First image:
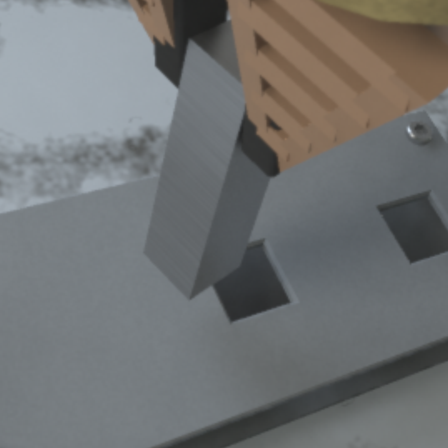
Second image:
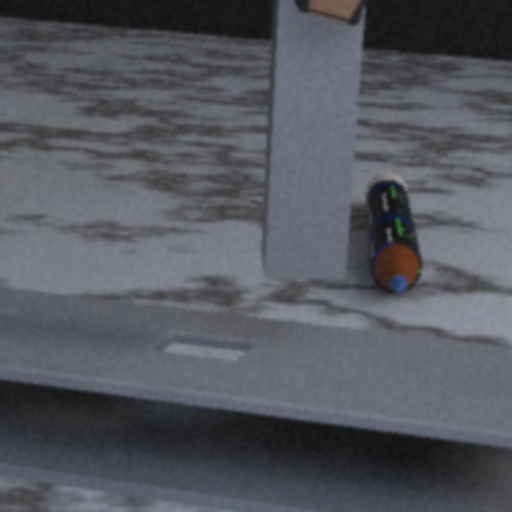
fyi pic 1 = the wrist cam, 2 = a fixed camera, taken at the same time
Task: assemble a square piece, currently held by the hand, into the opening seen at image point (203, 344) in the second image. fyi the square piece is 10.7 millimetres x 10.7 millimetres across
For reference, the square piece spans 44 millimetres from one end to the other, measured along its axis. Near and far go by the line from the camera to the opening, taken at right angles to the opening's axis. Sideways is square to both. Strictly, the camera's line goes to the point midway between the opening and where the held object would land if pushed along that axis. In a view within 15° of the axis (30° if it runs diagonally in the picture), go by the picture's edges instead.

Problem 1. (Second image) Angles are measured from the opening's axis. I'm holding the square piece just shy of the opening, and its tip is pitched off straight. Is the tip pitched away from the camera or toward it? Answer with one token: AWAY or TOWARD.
AWAY

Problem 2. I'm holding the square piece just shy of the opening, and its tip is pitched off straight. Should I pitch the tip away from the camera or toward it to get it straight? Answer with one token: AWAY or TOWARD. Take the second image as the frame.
TOWARD

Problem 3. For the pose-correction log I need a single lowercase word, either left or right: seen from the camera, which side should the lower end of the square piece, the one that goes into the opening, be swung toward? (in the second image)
left

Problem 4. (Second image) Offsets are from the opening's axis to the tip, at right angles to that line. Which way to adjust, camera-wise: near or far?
Far.

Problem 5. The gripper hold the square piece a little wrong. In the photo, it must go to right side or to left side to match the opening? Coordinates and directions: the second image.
Left side
